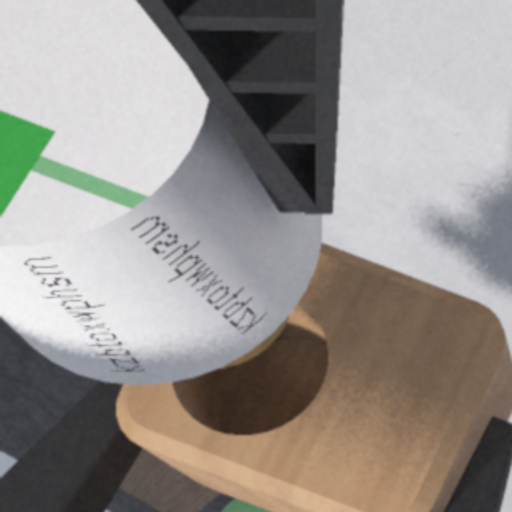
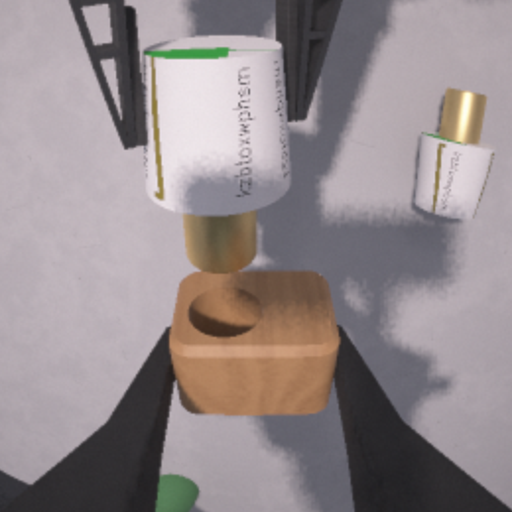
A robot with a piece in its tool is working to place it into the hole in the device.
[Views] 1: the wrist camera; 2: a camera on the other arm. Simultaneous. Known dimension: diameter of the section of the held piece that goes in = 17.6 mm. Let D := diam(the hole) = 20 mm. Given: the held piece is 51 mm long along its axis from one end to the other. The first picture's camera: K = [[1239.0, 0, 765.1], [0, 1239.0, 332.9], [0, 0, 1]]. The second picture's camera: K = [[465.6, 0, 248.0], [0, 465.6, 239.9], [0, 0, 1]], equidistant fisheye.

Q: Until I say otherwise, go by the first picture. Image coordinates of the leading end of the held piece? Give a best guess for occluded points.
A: (219, 301)

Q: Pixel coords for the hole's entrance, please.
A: (250, 362)

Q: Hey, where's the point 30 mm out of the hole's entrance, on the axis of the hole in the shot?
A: (174, 281)

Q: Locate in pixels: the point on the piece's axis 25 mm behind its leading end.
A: (144, 216)

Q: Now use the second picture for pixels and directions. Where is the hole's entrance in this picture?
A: (225, 310)

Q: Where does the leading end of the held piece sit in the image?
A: (221, 253)

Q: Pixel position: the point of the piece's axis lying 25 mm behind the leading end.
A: (217, 160)

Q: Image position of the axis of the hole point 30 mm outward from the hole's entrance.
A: (219, 213)

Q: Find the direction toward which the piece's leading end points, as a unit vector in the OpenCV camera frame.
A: [0.01, 0.83, 0.56]

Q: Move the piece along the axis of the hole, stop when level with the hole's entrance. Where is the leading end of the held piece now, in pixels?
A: (224, 304)

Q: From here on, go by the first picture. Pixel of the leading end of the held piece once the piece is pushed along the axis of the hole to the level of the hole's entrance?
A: (257, 344)

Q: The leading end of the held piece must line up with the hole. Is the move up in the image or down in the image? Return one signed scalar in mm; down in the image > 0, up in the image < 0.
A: 2.4
